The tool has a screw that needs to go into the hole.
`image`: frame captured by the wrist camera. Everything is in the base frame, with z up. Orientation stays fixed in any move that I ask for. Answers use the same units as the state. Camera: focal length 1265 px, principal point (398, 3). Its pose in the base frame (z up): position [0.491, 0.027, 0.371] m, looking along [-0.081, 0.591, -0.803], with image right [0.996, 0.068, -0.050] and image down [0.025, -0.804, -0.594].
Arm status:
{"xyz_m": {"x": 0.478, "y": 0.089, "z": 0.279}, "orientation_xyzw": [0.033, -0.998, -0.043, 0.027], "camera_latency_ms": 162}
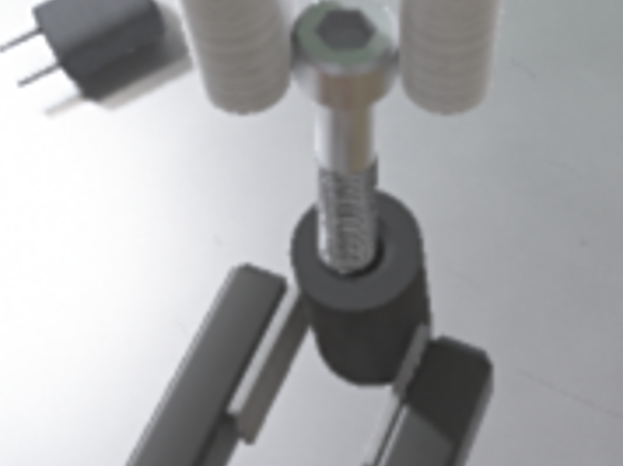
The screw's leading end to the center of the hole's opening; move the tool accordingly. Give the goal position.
{"x": 0.478, "y": 0.093, "z": 0.271}
